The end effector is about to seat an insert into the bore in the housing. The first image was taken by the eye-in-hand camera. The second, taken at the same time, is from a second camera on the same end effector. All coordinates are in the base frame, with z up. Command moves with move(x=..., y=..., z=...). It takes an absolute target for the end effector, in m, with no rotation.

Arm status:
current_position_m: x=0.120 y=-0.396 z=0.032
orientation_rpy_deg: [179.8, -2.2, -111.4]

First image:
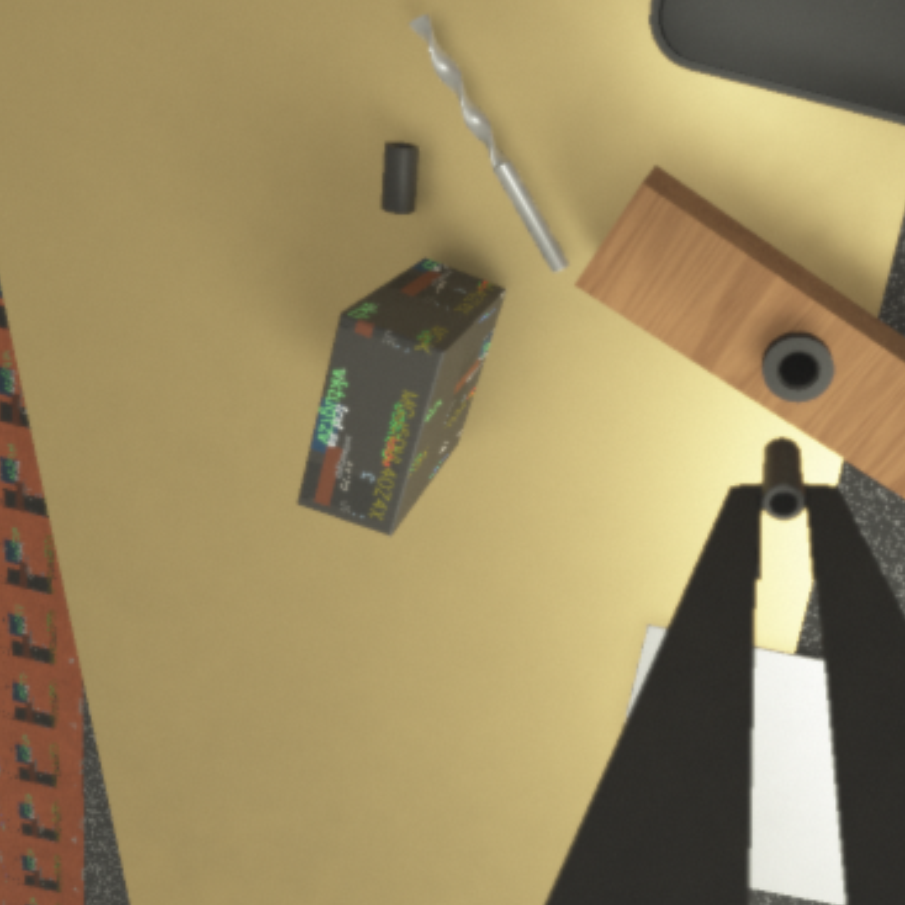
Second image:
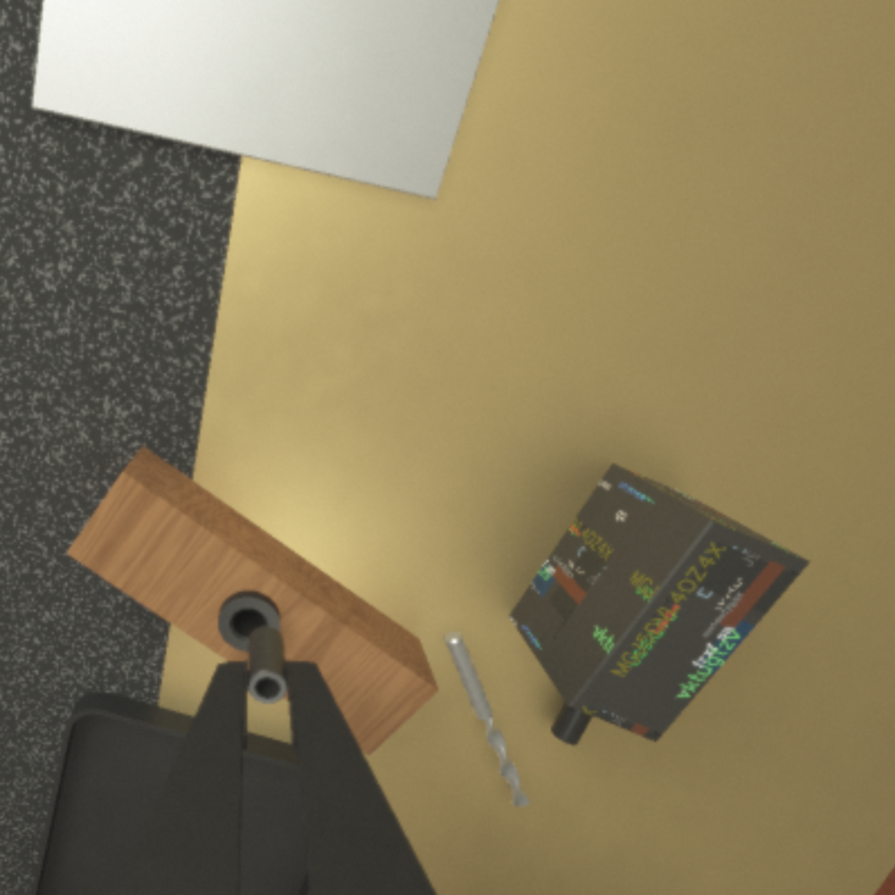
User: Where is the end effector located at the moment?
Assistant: x=0.120 y=-0.396 z=0.032
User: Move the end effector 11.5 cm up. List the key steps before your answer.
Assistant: Now at x=0.120 y=-0.396 z=0.032
Move by x=0.000 y=0.000 z=0.115
x: 0.120 + 0.000 = 0.120
y: -0.396 + 0.000 = -0.396
z: 0.032 + 0.115 = 0.147
Answer: move(x=0.120, y=-0.396, z=0.147)
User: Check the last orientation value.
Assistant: [179.8, -2.2, -111.4]
